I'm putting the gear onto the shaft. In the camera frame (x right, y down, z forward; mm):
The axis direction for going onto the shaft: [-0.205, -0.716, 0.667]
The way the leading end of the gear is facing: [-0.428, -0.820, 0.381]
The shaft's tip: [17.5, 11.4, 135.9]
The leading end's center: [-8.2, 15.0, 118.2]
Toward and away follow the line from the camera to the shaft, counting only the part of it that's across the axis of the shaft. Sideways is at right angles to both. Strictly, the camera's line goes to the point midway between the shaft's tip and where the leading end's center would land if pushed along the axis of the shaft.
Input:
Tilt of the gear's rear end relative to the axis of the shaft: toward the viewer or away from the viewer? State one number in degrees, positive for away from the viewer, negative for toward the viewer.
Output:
19.1
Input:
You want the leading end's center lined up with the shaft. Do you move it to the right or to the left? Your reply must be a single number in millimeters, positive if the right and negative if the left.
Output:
25.6
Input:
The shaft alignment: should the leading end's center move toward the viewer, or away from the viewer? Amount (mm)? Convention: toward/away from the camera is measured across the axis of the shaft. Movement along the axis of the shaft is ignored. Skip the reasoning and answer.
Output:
15.8 mm away
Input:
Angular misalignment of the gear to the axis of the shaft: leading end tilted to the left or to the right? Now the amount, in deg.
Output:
10.5° left
